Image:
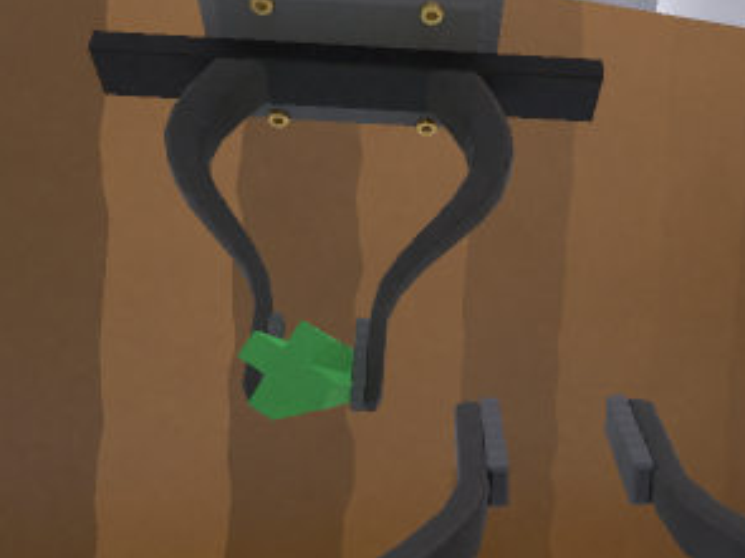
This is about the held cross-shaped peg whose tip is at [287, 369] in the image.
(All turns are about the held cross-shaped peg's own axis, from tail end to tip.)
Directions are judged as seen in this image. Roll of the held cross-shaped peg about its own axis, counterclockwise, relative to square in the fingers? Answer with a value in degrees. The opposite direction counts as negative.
-29
